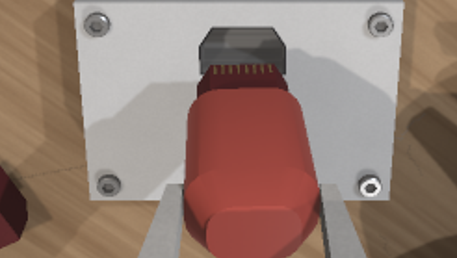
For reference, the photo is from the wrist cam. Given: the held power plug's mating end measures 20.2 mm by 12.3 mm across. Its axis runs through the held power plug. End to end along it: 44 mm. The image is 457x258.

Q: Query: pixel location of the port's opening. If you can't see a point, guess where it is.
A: (242, 51)
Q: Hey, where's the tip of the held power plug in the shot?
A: (242, 87)
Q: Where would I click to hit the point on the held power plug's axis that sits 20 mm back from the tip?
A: (246, 143)
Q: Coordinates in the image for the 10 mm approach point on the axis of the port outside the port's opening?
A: (242, 72)
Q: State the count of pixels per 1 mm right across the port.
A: 4.0
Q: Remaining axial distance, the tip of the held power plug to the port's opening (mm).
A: 17 mm
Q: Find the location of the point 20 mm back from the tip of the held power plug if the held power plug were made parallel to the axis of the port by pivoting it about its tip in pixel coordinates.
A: (241, 143)
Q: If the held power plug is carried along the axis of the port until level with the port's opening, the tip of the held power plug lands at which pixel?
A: (242, 50)
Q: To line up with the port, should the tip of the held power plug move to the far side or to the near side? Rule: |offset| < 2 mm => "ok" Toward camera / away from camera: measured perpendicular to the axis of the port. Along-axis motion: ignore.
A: ok
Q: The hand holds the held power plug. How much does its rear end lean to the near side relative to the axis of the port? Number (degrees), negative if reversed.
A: 0
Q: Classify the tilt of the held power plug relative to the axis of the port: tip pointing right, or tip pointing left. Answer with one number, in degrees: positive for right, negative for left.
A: -3
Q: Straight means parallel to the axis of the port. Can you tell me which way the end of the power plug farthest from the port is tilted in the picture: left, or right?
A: Right
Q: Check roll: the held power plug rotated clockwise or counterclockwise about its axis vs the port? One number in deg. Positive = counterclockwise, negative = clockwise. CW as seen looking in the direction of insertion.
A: 0
